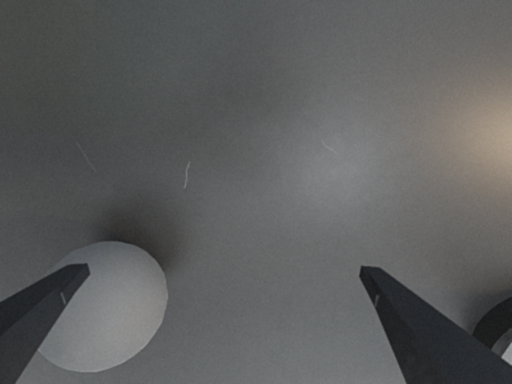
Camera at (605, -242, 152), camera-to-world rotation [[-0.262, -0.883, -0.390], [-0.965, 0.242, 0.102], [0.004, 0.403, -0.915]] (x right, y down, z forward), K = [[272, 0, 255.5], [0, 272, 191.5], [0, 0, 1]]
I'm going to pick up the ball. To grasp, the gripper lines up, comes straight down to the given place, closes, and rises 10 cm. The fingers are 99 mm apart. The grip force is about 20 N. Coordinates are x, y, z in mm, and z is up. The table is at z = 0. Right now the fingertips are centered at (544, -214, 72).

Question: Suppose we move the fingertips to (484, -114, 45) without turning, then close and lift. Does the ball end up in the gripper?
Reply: No.

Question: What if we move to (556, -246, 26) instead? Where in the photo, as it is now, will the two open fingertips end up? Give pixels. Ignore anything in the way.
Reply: (188, 175) and (388, 177)

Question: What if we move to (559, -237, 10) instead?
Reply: (177, 163) and (359, 165)
